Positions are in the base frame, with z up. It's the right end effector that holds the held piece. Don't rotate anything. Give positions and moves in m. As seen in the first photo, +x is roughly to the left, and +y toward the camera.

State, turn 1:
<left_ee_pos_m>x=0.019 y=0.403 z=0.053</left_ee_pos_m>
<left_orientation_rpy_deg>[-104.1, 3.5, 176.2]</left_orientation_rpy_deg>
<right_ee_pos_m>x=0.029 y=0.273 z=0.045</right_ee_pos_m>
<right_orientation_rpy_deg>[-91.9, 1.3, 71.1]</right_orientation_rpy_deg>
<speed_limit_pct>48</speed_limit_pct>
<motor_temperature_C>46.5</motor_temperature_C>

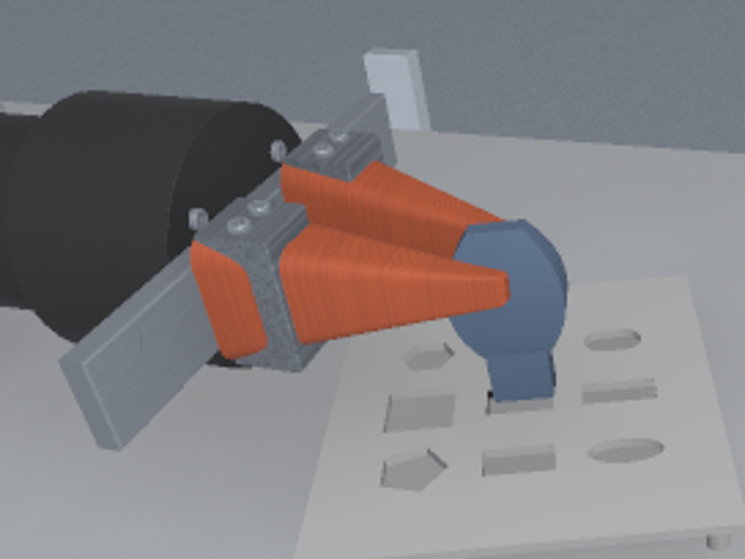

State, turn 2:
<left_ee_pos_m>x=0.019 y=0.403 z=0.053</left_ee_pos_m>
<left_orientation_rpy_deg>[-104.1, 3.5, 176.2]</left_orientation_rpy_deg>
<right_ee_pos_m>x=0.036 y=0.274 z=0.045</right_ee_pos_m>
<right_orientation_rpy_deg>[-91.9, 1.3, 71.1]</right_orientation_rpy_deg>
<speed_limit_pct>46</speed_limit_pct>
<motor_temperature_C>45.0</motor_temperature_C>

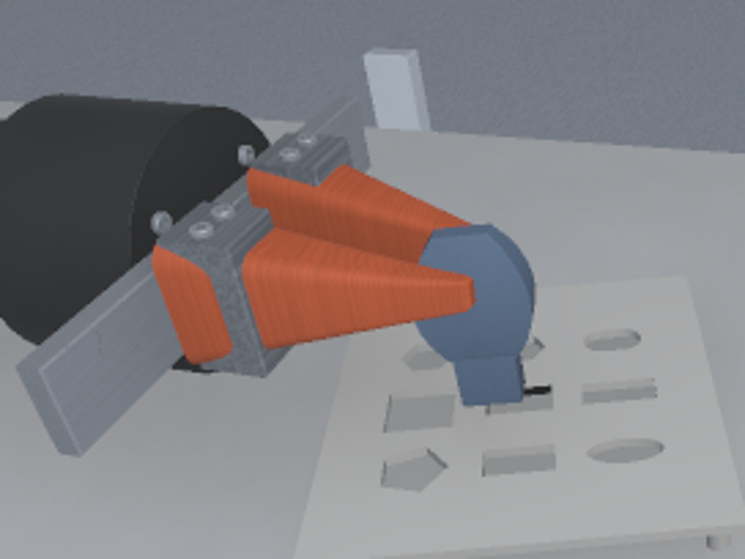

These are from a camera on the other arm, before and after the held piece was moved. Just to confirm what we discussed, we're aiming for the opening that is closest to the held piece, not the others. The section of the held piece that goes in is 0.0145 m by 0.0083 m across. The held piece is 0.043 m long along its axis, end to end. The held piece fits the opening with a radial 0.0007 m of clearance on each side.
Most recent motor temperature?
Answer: 45.0 C
